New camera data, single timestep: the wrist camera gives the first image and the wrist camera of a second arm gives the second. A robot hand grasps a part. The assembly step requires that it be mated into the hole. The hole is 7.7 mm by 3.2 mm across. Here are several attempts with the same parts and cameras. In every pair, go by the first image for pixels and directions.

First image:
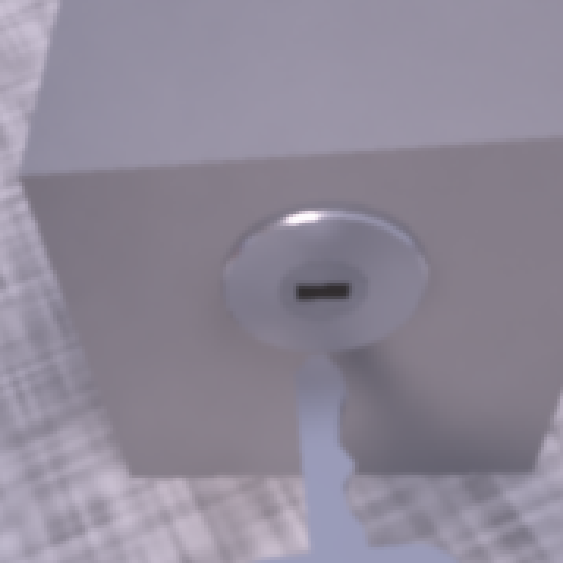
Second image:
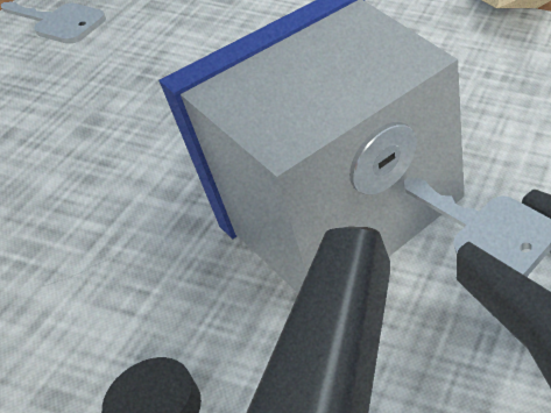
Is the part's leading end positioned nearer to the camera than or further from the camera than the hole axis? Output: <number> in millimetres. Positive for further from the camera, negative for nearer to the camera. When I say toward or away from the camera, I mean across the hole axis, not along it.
+1.7

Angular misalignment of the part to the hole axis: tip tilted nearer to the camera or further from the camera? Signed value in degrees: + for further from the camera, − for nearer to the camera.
+5

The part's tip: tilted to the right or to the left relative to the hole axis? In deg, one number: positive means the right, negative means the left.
-4

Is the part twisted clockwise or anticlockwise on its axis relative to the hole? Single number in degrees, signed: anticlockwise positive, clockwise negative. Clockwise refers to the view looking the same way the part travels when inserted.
+4
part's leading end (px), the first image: (318, 360)
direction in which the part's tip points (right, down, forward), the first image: [0.02, -0.81, 0.59]

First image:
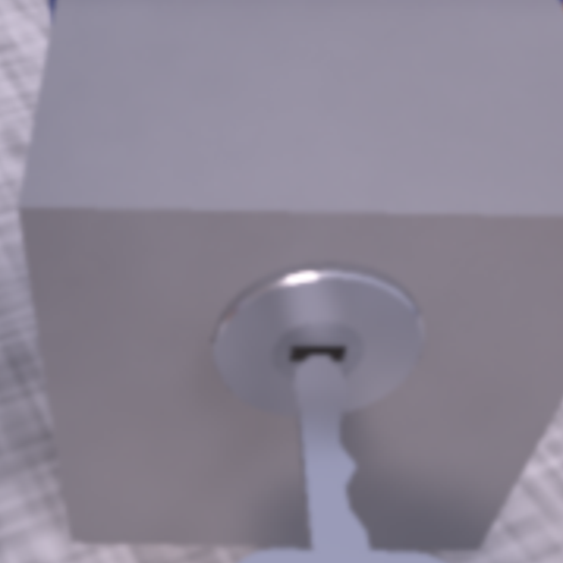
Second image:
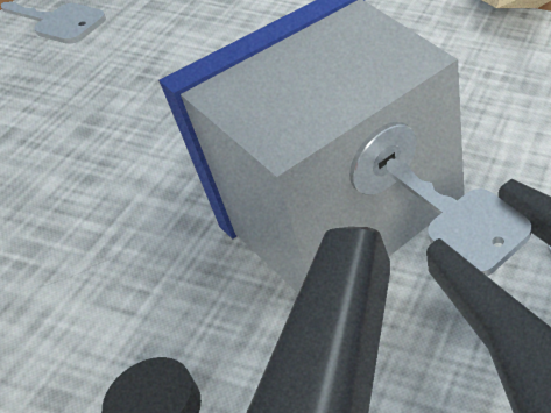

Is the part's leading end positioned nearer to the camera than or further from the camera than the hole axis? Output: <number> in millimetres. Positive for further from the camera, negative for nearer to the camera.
0.0

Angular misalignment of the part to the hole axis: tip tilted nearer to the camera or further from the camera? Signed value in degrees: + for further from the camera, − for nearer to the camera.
0

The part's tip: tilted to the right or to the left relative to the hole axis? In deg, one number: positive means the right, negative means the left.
0

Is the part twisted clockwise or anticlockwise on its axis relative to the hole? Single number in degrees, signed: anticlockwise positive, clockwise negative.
0
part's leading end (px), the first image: (318, 360)
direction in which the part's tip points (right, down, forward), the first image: [0.02, -0.81, 0.59]

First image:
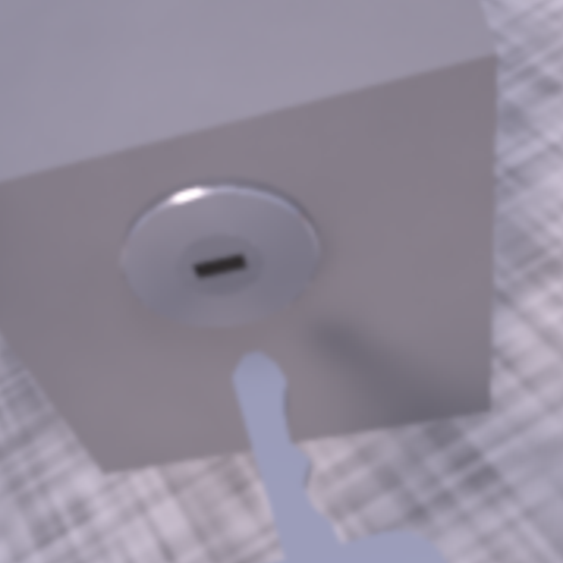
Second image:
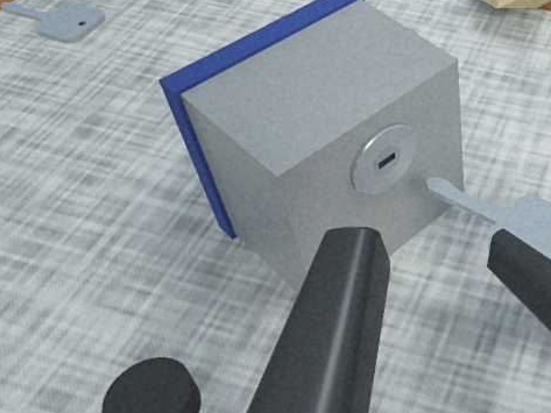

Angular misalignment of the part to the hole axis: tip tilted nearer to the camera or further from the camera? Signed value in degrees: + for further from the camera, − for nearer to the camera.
+3

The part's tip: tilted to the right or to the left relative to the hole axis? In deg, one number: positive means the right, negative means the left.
-10

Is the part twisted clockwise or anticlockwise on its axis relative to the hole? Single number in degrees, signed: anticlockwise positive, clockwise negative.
-3
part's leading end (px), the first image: (252, 358)
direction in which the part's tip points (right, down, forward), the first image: [-0.18, -0.81, 0.56]

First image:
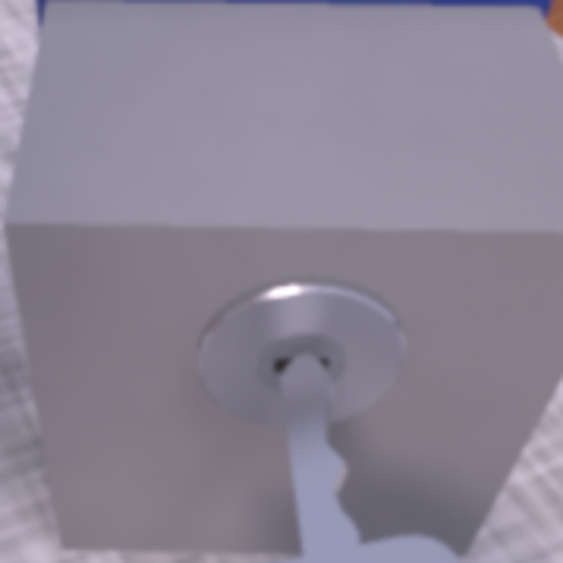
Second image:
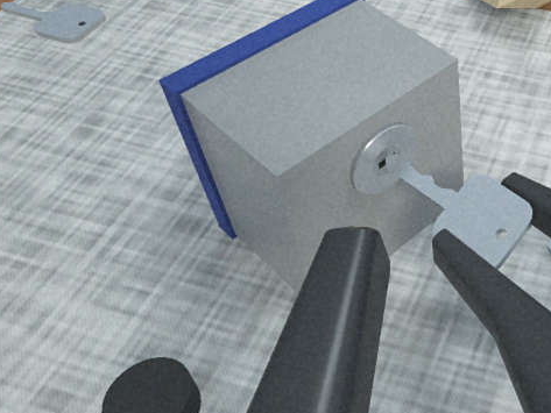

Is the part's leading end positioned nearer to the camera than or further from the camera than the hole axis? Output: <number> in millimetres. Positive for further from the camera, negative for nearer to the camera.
-2.2

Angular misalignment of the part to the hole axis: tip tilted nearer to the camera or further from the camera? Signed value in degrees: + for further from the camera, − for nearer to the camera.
-1

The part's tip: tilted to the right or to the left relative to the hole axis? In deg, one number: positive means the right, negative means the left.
-2

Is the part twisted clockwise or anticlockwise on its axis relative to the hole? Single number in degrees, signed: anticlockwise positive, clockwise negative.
+22
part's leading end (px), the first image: (304, 360)
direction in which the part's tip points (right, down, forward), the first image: [-0.03, -0.81, 0.59]
